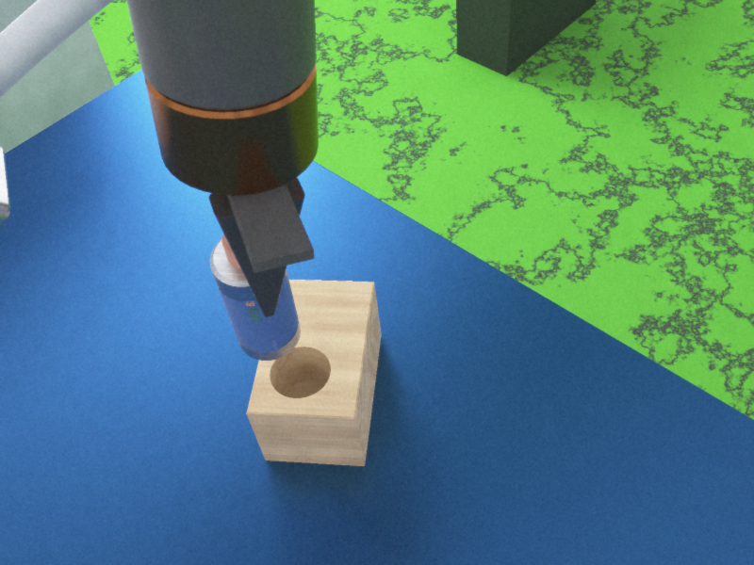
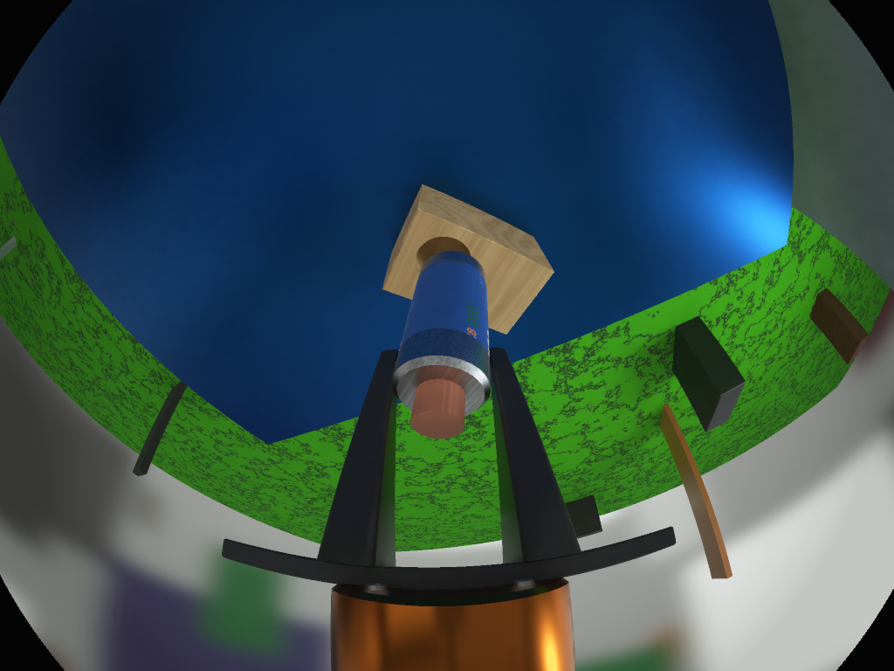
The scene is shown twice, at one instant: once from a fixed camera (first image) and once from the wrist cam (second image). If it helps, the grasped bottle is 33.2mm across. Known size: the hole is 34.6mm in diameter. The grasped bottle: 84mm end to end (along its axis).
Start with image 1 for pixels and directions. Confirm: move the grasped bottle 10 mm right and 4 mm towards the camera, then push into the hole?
Not yet. Swing the grasped bottle's back end 5 deg away from the camera, pivoting on its leading end. Then make that move, and slide it straight in.
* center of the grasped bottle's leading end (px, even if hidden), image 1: x=269, y=335
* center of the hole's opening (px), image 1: x=300, y=371
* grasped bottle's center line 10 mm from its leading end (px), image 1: x=266, y=325
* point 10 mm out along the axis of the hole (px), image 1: x=297, y=362
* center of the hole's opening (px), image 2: x=443, y=262
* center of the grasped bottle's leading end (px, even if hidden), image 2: x=452, y=278
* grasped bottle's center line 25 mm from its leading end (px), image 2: x=449, y=308
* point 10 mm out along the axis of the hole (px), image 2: x=443, y=270
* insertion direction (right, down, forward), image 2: [-0.03, -0.68, 0.73]
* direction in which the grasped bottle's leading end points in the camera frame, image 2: [0.06, -0.68, 0.73]
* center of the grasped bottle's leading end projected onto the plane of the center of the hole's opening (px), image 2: x=450, y=247
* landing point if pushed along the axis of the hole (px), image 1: x=281, y=371
